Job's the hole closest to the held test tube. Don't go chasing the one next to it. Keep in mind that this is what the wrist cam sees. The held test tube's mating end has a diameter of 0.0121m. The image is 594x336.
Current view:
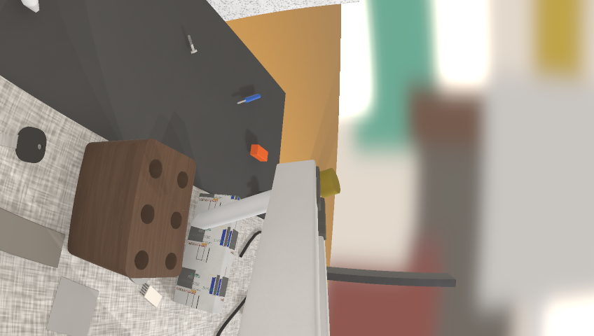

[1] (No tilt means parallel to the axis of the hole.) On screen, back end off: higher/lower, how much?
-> Higher, 17°

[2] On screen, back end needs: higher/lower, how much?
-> Lower, 17°

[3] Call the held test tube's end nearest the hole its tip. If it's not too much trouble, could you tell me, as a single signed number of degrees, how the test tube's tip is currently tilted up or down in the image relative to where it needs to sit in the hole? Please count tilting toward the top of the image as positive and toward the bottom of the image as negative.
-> -17°

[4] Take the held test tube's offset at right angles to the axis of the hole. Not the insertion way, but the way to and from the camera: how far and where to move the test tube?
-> 2.9 mm closer to the camera

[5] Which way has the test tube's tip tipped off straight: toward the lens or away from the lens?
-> Away from the lens, by 9°.

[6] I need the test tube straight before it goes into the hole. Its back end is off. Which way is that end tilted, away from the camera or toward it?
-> Toward the camera.
